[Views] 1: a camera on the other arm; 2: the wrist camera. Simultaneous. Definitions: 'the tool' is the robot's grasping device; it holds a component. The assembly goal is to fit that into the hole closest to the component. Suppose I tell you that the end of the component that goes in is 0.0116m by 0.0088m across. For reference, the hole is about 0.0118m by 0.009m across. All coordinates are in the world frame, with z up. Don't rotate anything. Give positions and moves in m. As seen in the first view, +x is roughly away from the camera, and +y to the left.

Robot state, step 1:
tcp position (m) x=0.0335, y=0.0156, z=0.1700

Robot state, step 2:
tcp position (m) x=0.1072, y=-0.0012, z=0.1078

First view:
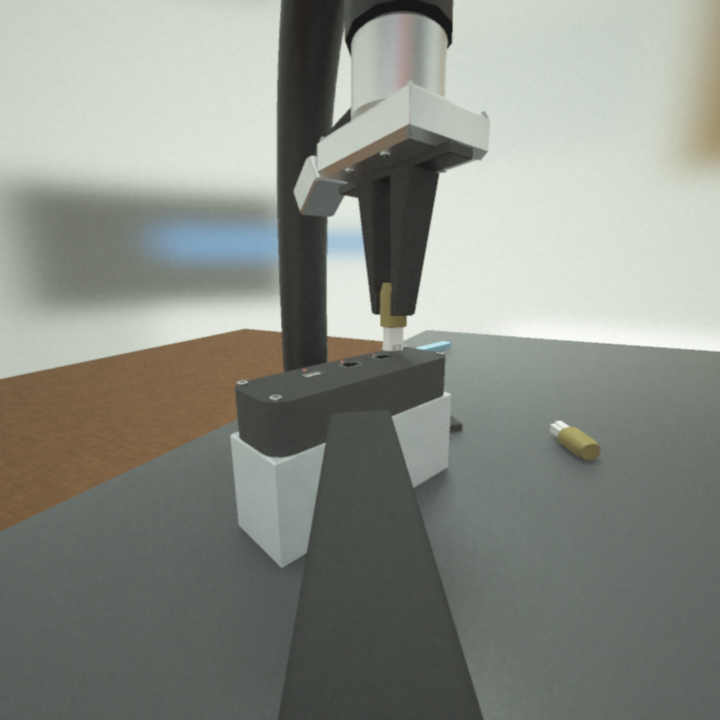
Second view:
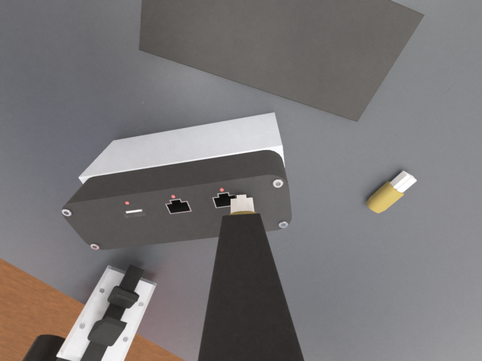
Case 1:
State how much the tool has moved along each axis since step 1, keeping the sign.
x=0.0737, y=-0.0168, z=-0.0622
